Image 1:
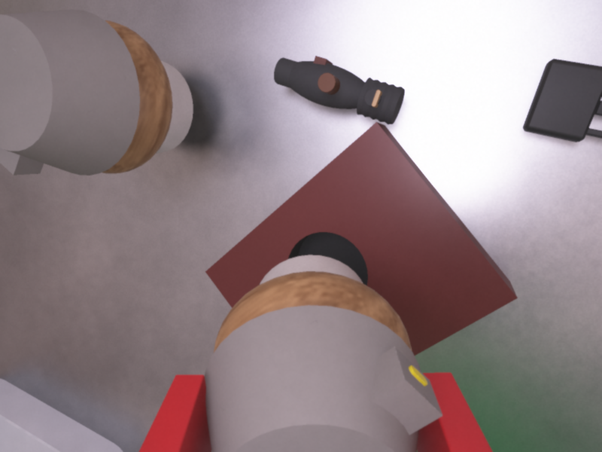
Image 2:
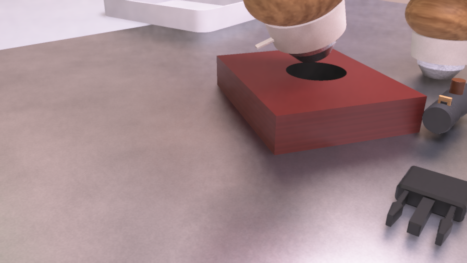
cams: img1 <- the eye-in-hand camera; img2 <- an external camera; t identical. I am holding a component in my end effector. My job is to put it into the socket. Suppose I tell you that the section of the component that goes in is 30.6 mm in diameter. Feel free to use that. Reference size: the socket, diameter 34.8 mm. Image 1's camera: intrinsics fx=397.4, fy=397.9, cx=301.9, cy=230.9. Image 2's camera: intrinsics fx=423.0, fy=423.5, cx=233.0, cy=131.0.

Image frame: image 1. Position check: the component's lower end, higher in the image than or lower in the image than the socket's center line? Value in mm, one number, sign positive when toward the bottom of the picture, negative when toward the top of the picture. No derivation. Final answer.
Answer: 2.6
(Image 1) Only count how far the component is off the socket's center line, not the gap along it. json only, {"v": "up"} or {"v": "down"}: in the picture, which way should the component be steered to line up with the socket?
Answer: {"v": "up"}
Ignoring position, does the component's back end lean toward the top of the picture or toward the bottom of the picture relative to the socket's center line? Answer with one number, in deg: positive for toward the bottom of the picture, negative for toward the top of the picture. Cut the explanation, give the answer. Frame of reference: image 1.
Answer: 12
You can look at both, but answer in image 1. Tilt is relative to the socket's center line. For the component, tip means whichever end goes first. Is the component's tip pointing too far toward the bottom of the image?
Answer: No
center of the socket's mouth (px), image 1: (325, 273)
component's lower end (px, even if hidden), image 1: (311, 286)
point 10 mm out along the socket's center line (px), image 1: (318, 280)
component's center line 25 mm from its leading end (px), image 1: (311, 325)
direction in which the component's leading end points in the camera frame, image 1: [0.01, -0.40, 0.92]
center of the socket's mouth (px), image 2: (315, 70)
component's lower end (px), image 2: (314, 52)
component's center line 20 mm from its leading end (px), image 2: (306, 22)
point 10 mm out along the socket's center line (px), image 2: (317, 53)
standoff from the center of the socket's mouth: 9.6 mm
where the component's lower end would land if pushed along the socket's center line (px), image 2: (312, 68)
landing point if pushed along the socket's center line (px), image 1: (318, 278)
